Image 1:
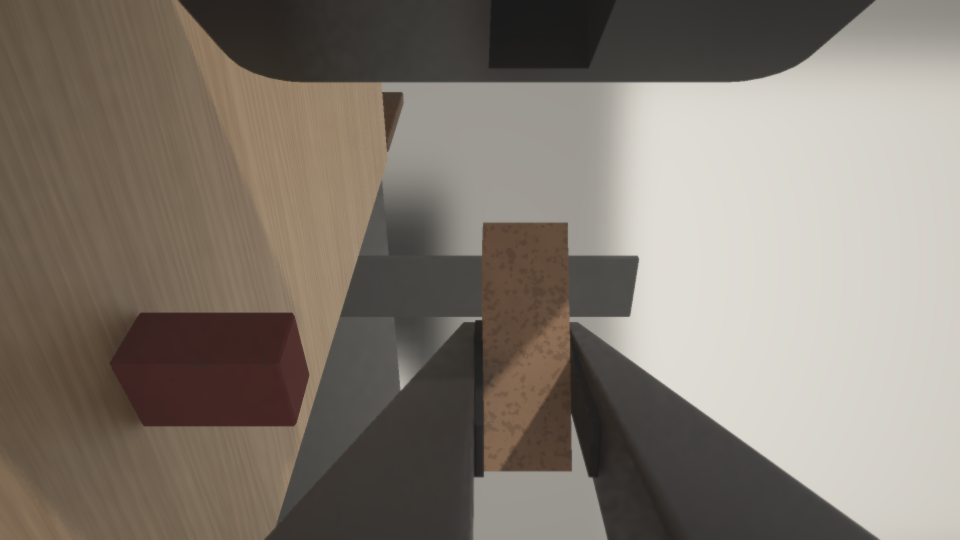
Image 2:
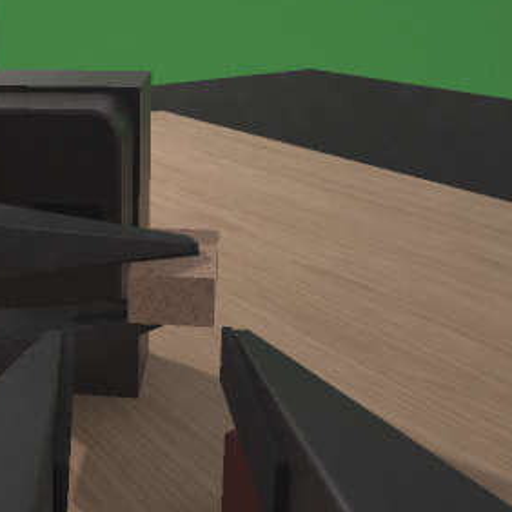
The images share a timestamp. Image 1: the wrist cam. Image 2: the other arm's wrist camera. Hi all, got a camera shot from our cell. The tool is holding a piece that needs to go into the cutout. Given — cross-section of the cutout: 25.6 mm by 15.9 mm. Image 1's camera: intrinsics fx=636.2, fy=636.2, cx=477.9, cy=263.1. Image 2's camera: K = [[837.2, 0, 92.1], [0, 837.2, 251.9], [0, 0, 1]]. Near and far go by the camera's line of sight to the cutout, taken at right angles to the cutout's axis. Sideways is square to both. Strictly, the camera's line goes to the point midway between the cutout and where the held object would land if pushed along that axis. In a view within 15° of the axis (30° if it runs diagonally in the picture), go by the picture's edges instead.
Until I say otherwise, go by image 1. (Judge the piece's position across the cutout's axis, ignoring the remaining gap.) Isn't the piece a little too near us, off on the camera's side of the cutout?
No

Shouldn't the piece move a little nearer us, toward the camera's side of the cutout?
Yes

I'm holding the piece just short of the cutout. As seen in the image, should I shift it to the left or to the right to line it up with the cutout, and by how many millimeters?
To the right, 4.7 mm

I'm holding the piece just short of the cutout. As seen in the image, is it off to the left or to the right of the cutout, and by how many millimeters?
To the left, 4.7 mm
